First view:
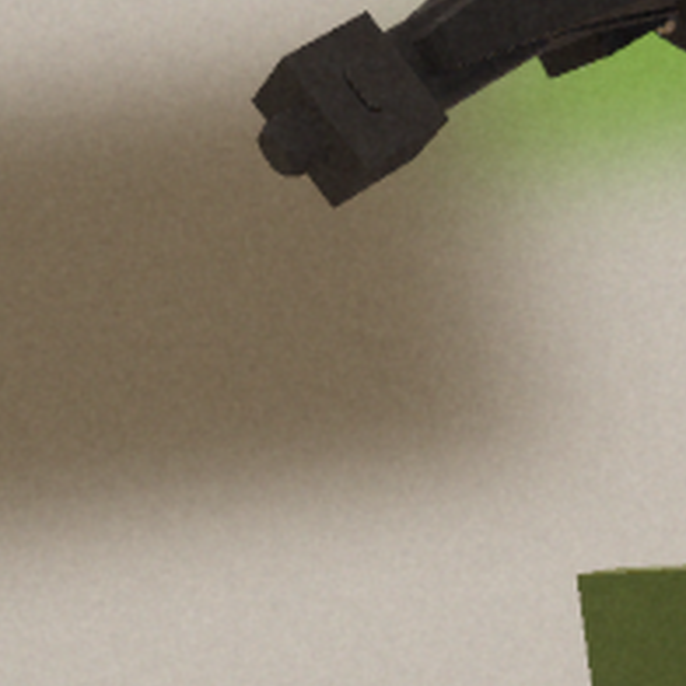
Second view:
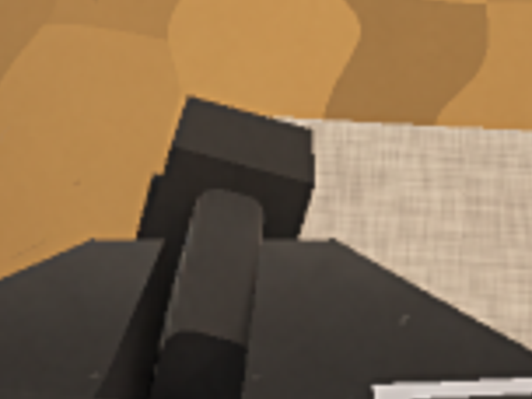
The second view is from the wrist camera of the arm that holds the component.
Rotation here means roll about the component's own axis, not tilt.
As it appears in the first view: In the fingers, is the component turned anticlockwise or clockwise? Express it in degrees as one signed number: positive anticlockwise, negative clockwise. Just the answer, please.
+16
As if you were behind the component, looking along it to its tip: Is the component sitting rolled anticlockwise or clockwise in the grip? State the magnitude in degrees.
clockwise, 16 degrees
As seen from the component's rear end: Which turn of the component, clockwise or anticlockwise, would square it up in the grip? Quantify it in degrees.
anticlockwise, 16 degrees
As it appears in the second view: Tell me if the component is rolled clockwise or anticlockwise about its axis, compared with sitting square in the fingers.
clockwise
